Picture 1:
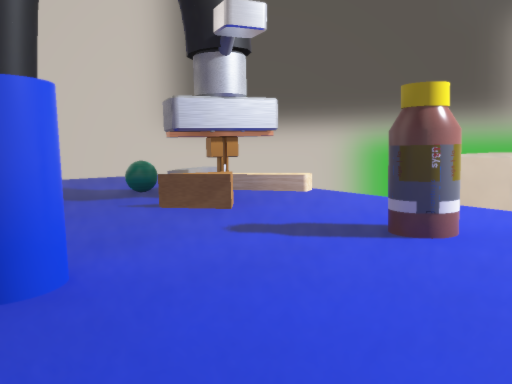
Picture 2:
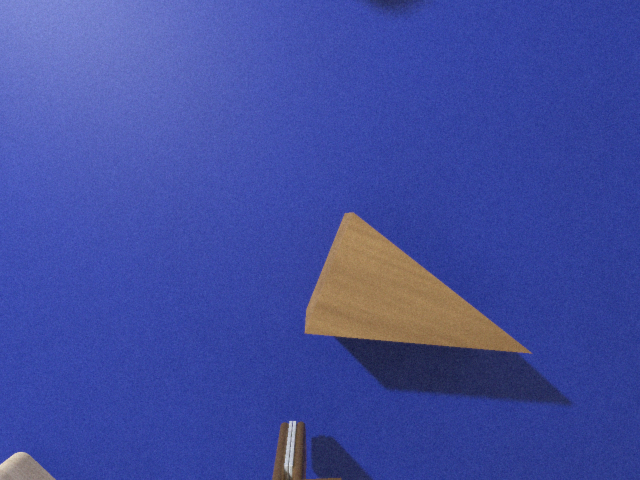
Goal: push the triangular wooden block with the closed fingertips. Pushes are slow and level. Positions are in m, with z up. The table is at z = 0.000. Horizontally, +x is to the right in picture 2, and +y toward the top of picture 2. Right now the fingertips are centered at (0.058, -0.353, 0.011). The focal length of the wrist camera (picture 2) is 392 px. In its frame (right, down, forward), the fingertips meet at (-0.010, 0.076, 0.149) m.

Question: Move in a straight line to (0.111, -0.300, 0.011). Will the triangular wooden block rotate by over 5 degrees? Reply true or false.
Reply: true

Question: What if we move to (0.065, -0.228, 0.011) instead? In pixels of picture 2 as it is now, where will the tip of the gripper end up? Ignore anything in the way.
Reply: (310, 103)

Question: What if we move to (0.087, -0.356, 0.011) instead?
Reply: (368, 444)

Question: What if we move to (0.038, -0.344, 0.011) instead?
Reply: (239, 415)

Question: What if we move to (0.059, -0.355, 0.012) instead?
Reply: (296, 446)

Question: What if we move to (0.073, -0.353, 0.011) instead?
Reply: (332, 438)
